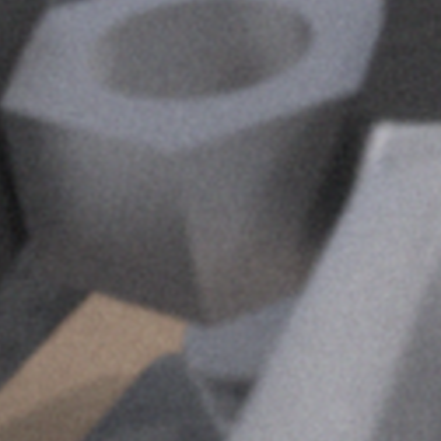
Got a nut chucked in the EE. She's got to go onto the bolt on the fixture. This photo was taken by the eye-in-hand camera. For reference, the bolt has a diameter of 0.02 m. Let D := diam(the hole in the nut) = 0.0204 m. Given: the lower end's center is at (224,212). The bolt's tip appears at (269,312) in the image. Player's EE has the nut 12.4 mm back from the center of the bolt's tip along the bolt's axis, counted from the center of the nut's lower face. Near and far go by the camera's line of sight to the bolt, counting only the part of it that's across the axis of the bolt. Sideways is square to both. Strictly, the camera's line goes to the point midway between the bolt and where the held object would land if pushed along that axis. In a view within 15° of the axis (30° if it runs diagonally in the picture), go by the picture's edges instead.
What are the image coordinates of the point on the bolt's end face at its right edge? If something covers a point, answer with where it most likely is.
(353,273)
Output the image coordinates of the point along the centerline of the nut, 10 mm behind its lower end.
(209,116)
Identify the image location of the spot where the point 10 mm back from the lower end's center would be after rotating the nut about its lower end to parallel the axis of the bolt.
(183,119)
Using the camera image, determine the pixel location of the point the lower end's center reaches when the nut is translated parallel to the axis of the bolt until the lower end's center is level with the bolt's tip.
(274,318)
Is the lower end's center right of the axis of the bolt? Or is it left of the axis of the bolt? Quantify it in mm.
0 mm
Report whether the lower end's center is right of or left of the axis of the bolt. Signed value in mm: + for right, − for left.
0
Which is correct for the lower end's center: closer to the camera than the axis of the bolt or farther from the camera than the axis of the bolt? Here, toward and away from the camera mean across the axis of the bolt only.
Closer
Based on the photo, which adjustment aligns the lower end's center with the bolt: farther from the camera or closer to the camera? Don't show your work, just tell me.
Farther
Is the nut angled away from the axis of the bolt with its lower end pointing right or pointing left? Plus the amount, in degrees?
13° left
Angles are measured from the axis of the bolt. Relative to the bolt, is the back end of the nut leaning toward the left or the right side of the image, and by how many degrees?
Toward the right side, 13 degrees
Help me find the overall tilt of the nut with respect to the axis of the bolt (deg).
14
